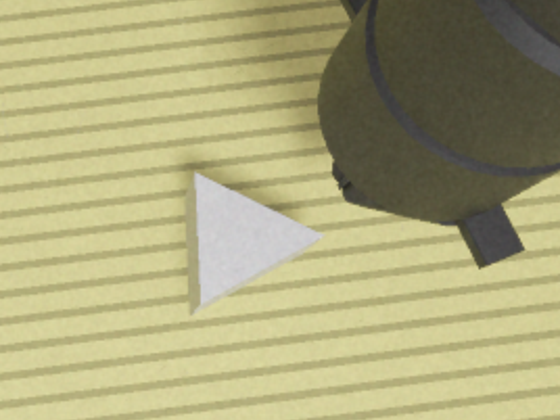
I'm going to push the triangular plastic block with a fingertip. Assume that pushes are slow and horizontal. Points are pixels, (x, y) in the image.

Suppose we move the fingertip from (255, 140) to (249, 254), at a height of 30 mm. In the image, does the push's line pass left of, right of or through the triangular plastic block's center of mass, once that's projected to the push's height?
Right of it

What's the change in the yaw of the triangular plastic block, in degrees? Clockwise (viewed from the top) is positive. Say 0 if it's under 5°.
34
